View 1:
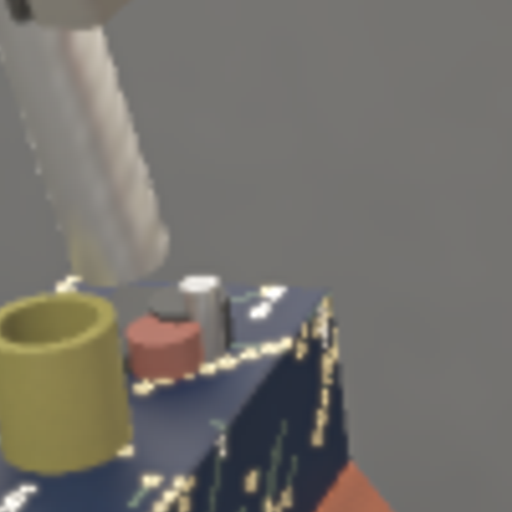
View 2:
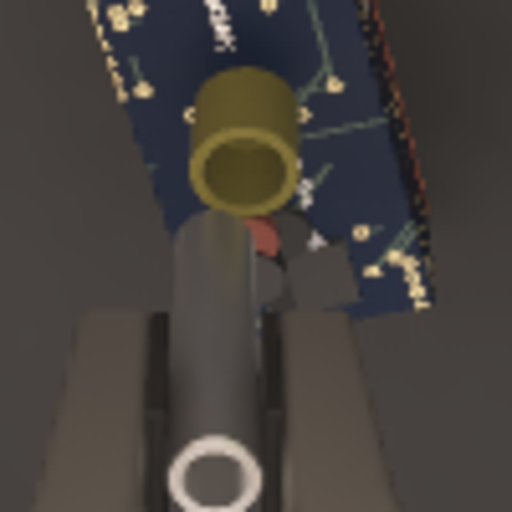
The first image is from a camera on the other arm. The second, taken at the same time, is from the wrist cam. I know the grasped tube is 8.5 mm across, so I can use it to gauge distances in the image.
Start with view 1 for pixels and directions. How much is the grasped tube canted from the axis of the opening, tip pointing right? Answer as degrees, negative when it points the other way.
8
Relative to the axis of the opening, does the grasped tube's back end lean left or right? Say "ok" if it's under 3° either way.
left
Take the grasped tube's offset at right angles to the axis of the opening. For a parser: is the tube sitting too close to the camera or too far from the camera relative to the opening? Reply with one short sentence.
It is too far from the camera.
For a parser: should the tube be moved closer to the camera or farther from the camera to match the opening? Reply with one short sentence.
It should be moved closer to the camera.
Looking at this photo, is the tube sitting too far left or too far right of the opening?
It's sitting too far right.
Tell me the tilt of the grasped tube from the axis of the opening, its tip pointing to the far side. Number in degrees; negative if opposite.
7
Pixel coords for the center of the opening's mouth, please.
(47, 322)
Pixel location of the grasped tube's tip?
(122, 257)
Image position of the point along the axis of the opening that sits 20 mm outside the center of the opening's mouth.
(12, 105)
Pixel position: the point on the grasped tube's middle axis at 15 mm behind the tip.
(73, 111)
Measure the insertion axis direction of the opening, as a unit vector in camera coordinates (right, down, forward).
[0.18, 0.88, 0.43]
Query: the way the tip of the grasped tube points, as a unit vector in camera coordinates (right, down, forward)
[0.33, 0.79, 0.52]
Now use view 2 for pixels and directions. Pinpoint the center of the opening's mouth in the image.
(244, 172)
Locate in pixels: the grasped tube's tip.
(215, 246)
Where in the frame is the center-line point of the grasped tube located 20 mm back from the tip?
(215, 337)
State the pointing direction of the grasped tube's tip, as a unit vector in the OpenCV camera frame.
[0.00, -0.39, 0.92]
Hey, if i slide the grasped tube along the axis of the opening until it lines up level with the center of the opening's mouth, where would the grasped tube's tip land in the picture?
(215, 227)
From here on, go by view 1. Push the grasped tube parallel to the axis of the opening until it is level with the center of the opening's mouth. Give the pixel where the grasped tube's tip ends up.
(127, 293)
